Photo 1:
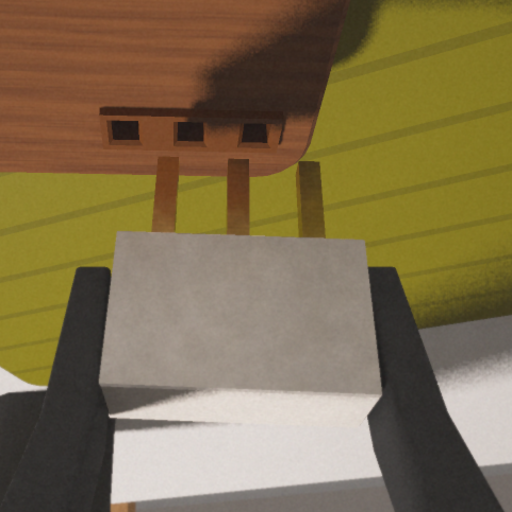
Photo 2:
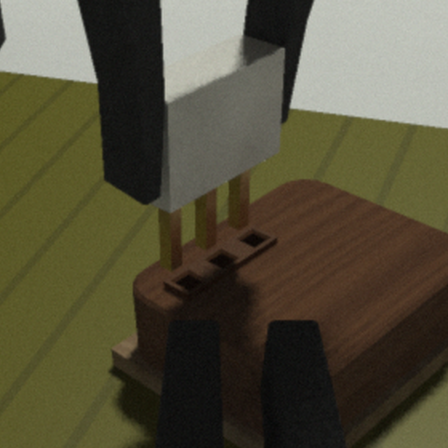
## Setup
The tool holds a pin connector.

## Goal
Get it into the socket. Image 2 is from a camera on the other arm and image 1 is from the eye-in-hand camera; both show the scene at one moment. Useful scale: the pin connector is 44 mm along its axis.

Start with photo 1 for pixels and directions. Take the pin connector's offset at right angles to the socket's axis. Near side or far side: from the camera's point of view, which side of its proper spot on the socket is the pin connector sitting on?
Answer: Near side

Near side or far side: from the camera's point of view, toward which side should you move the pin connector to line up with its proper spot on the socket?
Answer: Far side

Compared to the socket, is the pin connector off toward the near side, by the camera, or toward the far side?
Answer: Toward the near side, 2 mm.

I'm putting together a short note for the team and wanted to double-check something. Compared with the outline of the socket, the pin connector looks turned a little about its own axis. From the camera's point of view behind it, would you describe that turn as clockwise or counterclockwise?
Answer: Counterclockwise

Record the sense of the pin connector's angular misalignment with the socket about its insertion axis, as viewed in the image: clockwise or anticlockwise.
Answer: anticlockwise

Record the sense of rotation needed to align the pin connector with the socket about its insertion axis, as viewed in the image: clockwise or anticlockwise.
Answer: clockwise

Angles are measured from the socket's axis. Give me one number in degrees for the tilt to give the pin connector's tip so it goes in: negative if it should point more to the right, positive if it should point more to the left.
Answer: +2°

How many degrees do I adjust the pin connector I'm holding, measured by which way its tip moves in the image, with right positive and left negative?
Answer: -2°

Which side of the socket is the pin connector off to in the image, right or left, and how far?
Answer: Right, 8 mm

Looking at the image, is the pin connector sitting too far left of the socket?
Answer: No

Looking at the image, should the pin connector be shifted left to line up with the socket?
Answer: Yes
